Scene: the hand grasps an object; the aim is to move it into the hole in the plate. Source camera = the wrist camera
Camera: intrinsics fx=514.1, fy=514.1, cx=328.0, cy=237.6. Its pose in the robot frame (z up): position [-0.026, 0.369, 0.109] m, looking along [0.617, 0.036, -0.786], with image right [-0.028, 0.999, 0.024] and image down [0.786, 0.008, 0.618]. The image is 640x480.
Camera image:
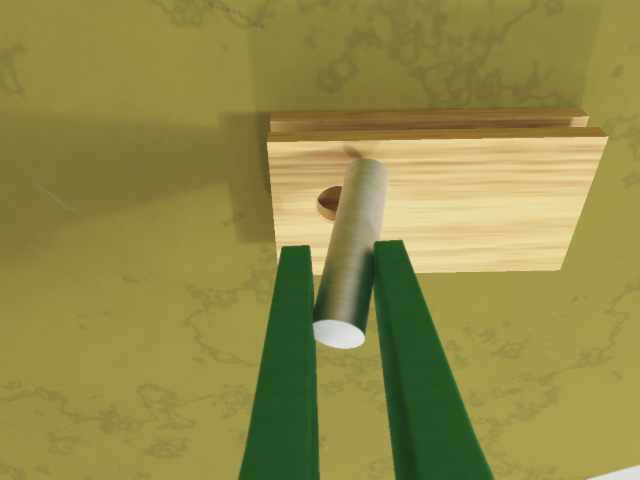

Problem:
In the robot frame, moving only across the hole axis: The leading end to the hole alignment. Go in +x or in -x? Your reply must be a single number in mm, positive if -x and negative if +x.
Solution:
-11

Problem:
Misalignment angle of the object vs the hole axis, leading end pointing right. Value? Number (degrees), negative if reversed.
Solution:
13

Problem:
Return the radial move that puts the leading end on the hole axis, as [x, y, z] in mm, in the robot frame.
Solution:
[10.8, -5.5, 0.0]

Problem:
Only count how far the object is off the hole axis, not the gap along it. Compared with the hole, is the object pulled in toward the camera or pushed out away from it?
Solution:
Pulled in

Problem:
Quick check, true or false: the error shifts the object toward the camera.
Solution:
True

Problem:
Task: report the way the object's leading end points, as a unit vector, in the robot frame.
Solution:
[-0.23, 0.20, -0.95]

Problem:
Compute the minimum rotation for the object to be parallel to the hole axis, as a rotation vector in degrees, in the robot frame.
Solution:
[-11, -13, 0]

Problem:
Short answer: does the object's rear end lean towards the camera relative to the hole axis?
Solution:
no

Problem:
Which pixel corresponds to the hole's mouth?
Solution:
(337, 205)

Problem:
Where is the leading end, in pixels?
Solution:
(367, 174)

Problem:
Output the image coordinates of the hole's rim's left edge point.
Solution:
(316, 207)

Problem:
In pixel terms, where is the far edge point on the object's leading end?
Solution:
(369, 190)

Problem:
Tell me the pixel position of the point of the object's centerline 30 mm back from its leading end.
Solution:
(343, 298)

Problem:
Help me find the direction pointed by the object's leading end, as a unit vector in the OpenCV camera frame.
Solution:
[0.18, -0.77, 0.62]

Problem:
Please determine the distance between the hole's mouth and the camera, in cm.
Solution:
11.5 cm

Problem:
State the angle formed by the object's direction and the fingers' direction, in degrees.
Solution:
15 degrees

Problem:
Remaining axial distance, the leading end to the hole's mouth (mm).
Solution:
5 mm

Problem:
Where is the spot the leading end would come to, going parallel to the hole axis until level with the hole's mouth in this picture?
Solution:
(365, 163)
